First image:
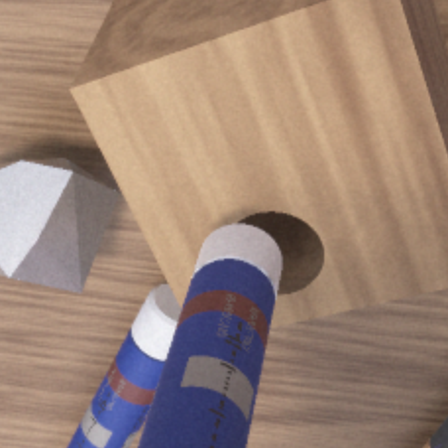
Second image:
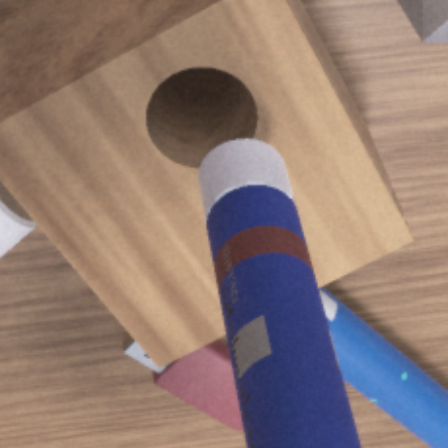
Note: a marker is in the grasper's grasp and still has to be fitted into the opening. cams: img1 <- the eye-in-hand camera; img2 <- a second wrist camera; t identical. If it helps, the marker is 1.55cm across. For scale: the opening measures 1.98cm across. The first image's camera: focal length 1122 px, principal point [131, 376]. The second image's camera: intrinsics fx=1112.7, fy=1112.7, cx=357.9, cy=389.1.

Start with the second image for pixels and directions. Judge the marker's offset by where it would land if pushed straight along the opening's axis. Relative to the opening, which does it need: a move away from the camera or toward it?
toward
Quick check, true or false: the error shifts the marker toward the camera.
False
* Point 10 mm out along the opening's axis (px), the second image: [207, 147]
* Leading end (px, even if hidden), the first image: [241, 258]
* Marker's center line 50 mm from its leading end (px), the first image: [199, 422]
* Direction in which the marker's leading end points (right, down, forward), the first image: [0.21, -0.58, 0.79]
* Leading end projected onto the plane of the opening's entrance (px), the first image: [247, 227]
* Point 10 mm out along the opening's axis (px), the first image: [267, 285]
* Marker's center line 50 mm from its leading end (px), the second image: [288, 379]
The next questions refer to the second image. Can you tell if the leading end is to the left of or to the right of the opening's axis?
Right
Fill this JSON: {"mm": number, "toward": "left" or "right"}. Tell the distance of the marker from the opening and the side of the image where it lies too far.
{"mm": 4.8, "toward": "right"}
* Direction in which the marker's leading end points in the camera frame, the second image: [-0.21, -0.73, 0.65]
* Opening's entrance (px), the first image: [273, 254]
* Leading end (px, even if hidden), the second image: [241, 172]
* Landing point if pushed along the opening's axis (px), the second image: [234, 143]
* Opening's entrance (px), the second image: [202, 119]
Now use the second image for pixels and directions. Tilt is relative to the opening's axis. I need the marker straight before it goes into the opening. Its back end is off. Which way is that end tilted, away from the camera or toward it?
Away from the camera.
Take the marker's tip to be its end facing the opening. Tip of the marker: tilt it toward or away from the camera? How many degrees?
Away, 6°
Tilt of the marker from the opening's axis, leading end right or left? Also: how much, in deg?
0 deg
